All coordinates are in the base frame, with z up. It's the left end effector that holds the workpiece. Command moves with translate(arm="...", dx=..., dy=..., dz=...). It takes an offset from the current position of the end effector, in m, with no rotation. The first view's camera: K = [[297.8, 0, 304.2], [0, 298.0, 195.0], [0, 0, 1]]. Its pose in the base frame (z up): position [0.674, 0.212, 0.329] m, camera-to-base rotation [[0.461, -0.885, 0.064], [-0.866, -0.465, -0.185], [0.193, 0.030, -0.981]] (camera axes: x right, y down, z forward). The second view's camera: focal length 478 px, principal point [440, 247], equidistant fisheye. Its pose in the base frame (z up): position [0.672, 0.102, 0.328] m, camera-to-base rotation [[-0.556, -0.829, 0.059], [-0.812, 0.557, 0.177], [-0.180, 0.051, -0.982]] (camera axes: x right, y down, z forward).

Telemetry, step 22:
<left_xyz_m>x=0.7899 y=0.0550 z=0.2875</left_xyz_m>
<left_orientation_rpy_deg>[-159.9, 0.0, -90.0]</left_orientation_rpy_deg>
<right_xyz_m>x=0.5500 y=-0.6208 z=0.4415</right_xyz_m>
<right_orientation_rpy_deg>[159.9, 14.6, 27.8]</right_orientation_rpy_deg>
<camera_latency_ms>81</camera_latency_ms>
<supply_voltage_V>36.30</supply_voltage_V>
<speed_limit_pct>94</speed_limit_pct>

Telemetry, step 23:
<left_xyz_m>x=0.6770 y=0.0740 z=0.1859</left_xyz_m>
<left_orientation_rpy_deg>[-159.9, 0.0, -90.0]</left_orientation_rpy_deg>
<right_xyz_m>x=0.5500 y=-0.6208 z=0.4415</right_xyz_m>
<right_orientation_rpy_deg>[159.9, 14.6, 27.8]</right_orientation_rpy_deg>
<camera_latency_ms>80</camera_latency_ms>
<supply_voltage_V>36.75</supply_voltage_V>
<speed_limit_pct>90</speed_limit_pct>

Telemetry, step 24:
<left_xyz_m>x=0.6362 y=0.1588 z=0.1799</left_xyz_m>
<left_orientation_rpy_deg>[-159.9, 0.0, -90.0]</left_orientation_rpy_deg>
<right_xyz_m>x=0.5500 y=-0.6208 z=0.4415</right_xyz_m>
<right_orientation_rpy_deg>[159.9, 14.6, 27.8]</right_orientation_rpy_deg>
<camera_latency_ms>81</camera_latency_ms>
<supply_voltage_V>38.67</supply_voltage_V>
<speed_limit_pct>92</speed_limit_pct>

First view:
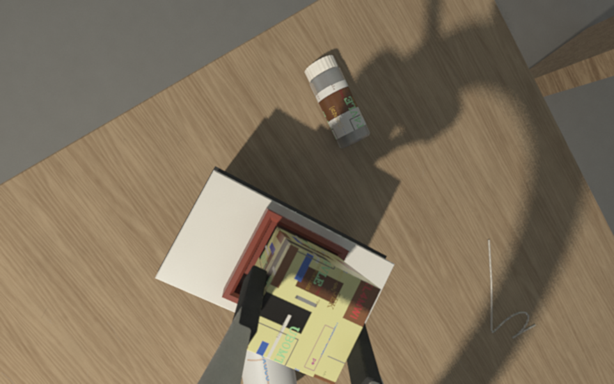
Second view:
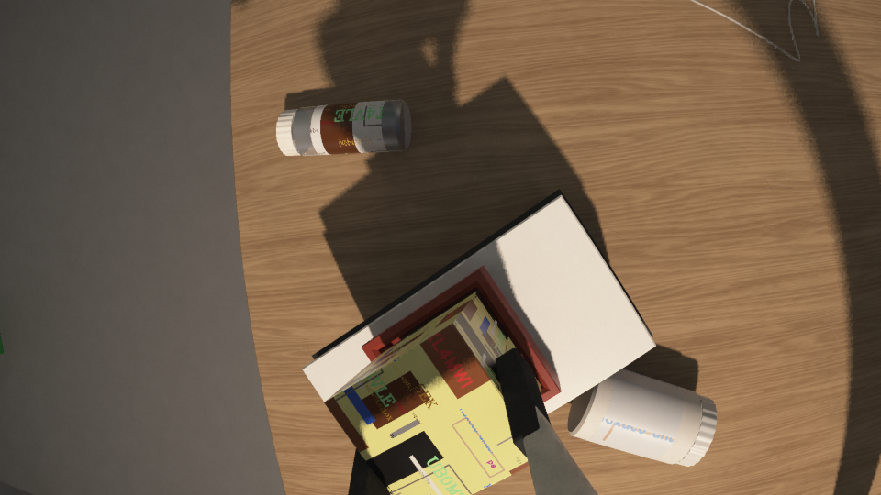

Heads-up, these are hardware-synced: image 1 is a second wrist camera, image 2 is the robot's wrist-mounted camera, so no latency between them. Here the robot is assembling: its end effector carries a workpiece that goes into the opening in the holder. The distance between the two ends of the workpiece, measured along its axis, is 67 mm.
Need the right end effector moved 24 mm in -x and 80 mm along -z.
translate(arm="right", dx=-0.0240, dy=0.0000, dz=-0.0800)
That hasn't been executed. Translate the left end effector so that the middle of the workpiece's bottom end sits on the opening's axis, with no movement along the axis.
translate(arm="left", dx=-0.0004, dy=0.0018, dz=0.0000)
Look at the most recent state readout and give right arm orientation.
[159.9, 14.6, 27.8]
